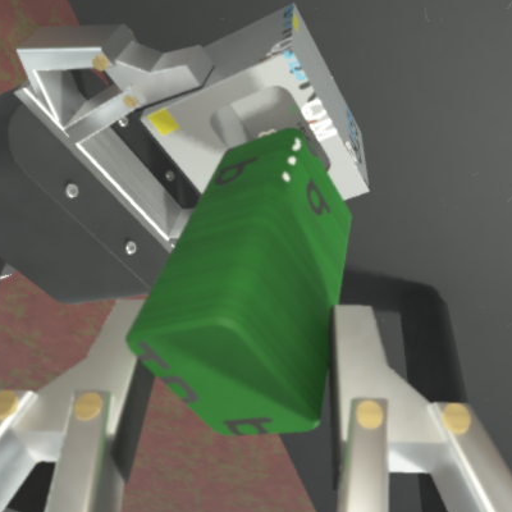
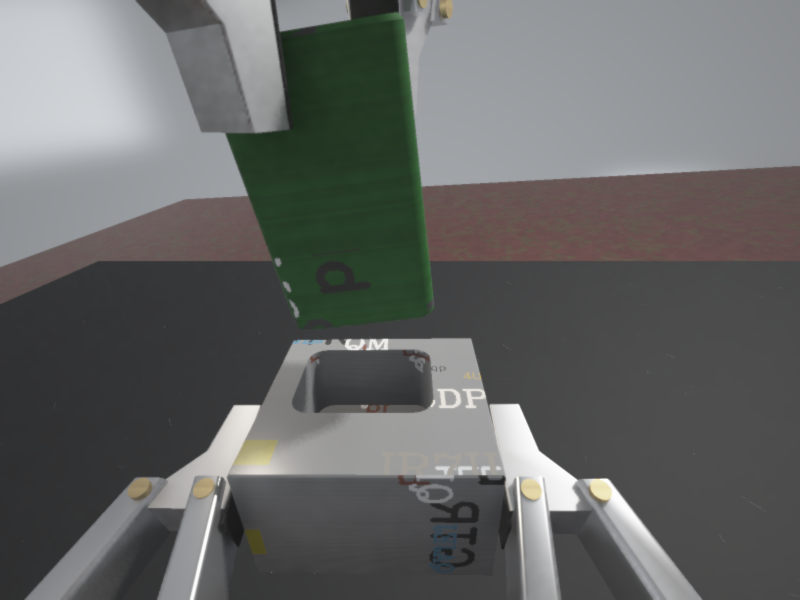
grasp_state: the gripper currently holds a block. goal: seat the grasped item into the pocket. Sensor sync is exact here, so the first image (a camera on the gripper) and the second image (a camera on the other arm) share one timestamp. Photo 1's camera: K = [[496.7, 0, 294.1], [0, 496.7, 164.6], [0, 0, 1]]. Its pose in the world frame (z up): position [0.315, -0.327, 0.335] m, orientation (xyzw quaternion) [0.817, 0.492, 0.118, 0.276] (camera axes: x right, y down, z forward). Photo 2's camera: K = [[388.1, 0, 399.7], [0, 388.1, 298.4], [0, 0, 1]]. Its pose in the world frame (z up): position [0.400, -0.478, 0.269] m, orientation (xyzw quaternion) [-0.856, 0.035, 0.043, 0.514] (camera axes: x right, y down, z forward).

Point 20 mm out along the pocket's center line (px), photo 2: (361, 319)
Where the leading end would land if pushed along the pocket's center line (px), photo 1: (291, 139)
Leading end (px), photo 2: (366, 296)
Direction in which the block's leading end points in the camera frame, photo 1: [0.19, -0.59, 0.79]
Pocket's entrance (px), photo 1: (272, 144)
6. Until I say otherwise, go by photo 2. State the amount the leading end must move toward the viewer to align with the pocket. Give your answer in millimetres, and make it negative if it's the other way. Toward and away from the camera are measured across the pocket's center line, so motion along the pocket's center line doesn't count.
6.3
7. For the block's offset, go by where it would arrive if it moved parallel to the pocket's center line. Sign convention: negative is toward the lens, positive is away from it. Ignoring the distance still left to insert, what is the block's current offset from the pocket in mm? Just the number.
6.3
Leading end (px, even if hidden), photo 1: (288, 186)
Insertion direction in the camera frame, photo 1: [0.02, -0.62, 0.78]
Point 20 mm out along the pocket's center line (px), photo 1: (268, 182)
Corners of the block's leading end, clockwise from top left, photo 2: (314, 280), (425, 267), (431, 316), (297, 331)
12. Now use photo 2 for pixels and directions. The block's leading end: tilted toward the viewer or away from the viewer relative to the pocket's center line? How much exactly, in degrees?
7 degrees away
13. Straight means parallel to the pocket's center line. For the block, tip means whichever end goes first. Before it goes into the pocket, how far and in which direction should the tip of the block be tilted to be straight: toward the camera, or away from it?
7° toward the camera
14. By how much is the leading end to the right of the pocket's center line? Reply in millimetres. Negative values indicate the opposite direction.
2.1
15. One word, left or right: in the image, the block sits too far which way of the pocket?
right
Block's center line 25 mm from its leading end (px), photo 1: (269, 246)
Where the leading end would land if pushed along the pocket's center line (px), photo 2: (371, 364)
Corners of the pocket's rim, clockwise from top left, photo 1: (203, 116), (283, 80), (336, 170), (262, 197)
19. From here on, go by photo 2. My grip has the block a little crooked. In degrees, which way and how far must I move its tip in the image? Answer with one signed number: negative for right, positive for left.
7°
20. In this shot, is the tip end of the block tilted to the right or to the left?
It's tilted to the right.
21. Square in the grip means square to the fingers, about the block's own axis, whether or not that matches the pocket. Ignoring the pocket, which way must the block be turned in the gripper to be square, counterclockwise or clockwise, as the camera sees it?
It must be turned clockwise in the gripper.
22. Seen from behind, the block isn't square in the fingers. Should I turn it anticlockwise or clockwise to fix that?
clockwise
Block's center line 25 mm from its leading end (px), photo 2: (348, 214)
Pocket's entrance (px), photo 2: (365, 377)
